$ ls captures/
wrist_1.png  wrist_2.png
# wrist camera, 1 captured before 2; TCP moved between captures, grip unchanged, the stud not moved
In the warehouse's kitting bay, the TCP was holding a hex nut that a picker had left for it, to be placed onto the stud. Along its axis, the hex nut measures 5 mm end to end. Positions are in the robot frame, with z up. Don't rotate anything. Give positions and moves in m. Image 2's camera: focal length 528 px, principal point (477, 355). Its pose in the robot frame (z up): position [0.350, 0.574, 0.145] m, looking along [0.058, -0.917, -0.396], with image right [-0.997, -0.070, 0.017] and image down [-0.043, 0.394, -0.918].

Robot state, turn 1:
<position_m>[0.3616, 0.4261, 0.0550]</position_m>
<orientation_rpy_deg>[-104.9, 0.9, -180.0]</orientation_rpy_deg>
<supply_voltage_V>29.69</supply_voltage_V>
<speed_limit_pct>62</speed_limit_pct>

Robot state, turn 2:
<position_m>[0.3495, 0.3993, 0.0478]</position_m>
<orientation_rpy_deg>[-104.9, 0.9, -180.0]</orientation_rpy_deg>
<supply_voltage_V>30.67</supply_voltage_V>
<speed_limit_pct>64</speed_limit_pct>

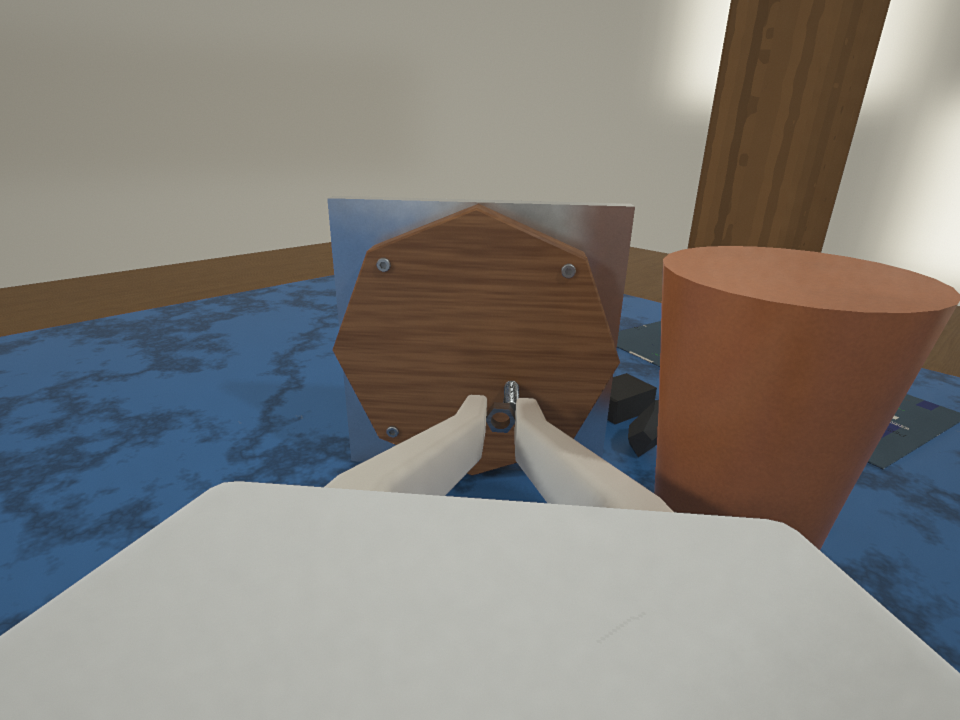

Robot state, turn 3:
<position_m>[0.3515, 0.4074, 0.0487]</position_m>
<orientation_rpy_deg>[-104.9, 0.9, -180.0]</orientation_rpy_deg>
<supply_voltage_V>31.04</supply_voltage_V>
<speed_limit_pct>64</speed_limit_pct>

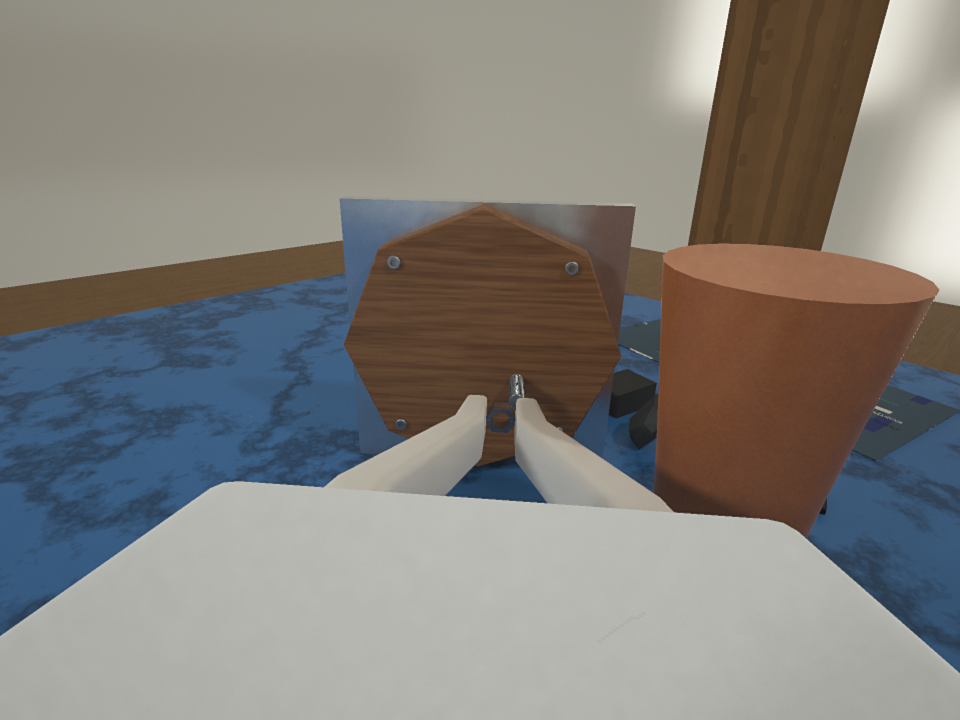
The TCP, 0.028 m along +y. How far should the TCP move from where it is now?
[0.0000, 0.0280, 0.0000]
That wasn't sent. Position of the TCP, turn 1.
[0.3616, 0.4261, 0.0550]
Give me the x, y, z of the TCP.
[0.3515, 0.4074, 0.0487]
